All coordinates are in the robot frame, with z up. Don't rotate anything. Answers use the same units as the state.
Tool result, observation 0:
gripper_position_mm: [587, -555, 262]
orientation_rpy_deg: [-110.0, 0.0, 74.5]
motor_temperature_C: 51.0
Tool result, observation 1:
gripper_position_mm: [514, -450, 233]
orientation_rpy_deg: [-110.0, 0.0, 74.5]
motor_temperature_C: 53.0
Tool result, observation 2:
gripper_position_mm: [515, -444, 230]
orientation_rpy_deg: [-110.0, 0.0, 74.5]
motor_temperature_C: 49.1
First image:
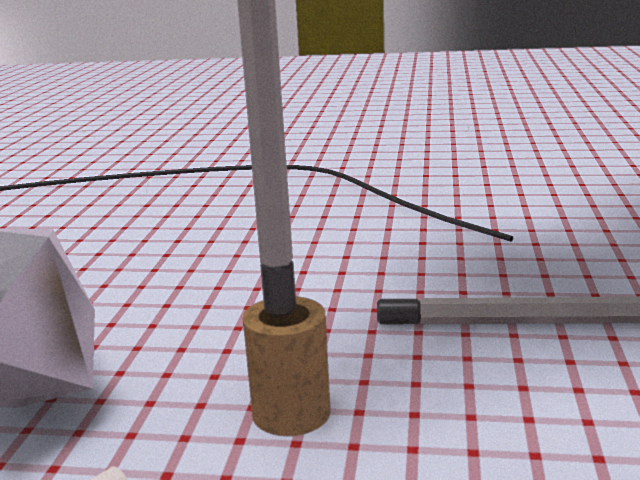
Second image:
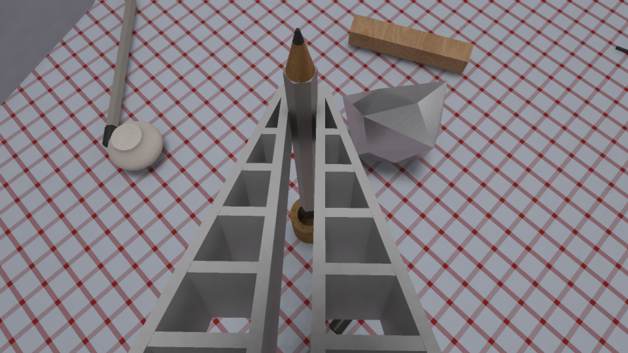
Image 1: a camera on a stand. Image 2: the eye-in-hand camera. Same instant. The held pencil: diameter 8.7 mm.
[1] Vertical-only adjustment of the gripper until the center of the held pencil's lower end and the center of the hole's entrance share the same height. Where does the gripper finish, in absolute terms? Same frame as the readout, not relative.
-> [515, -444, 228]
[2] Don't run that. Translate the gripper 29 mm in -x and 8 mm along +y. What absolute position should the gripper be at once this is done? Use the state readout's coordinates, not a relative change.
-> [486, -436, 230]
